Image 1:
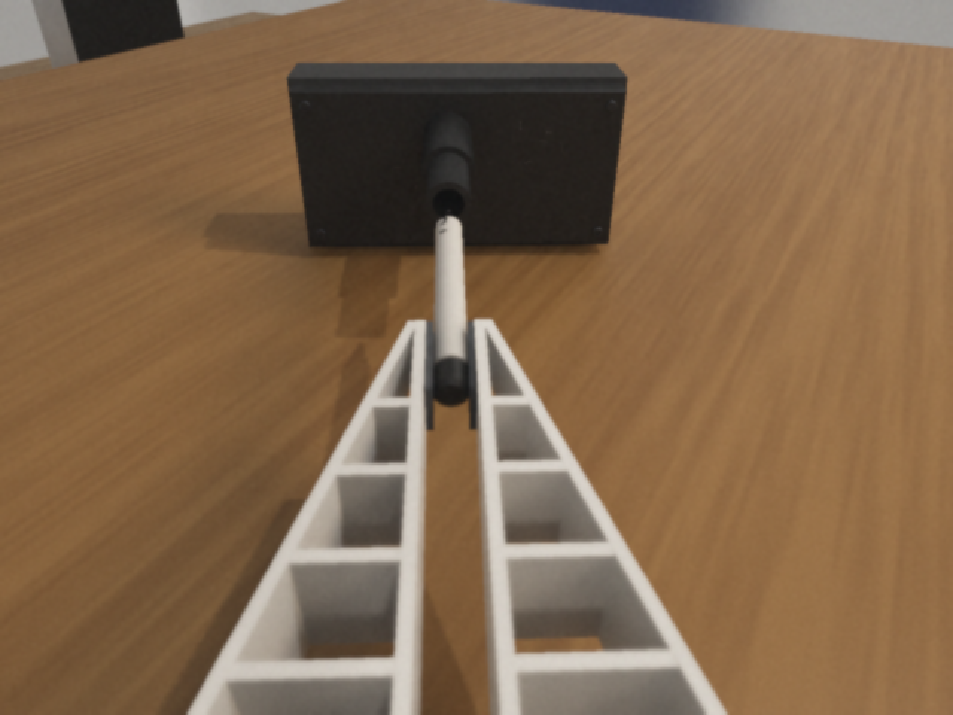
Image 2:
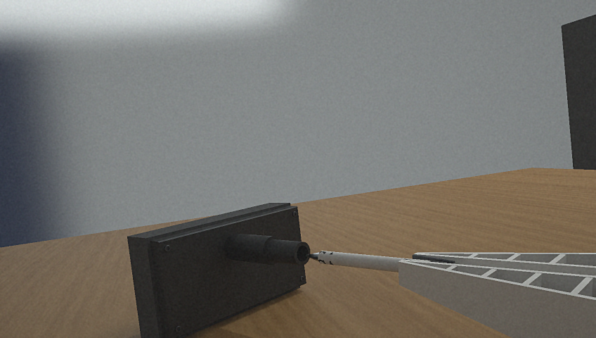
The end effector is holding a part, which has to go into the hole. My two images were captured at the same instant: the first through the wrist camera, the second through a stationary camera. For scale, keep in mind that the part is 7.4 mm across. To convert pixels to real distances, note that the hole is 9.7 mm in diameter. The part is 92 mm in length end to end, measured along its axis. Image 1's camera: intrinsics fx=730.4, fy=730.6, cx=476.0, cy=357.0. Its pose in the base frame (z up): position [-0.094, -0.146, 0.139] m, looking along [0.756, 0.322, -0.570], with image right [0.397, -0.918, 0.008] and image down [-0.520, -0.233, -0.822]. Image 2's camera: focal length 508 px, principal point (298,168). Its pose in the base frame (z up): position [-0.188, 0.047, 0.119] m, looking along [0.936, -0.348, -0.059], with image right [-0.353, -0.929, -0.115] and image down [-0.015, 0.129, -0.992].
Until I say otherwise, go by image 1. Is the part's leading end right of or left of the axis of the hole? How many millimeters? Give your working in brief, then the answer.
Leading end at (448,210), hole at (448,203)
Gap along the axis ≈ 2.7 mm
Pushed straight in, it lands at (448,207)
Its miss has a component of 0.1 px left
Scale that way ≈ 3.27 px/mm
Offset = 0.1 / 3.27 = 0.0 mm
Final answer: 0.0 mm
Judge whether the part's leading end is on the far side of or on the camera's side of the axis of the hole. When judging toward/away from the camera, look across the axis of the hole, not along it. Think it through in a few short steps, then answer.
Image 1: leading end at (448,210), hole at (448,203)
Image 2: leading end at (305,255), hole at (302,253)
Let g be the gap along the axis, d the offset away from image 1's camera, and s the offset to the right in image 1
s ≈ 0.0 mm
In image 1 it looks 2.0 mm out along the axis: 0.39 g + 0.92 d = 2.0
In image 2 it looks 2.1 mm out along the axis: 0.73 g + 0.21 d + 0.65 s = 2.1
Solving: g = 2.6 mm, d = 1.1 mm
Final answer: far side
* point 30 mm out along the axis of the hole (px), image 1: (449,247)
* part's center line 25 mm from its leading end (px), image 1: (448,247)
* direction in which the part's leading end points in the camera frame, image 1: [-0.04, -0.57, 0.82]
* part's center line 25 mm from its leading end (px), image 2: (338,258)
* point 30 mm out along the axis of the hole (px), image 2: (341,257)
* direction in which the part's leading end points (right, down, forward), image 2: [-0.72, 0.04, 0.69]
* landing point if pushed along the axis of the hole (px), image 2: (302,255)
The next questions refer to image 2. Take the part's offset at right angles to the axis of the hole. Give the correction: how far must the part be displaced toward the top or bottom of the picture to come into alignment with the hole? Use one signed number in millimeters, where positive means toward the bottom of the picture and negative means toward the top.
-1.0 mm
